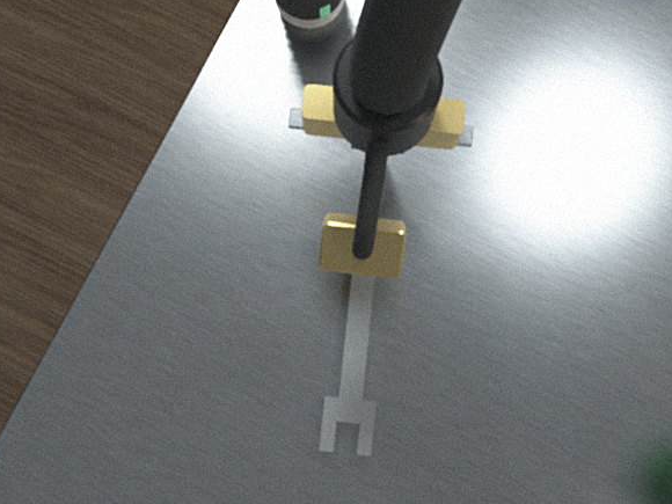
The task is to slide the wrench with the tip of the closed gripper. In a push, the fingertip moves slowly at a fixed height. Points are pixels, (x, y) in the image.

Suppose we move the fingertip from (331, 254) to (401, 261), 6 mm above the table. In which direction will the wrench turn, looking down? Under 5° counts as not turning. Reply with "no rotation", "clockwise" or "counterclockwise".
clockwise
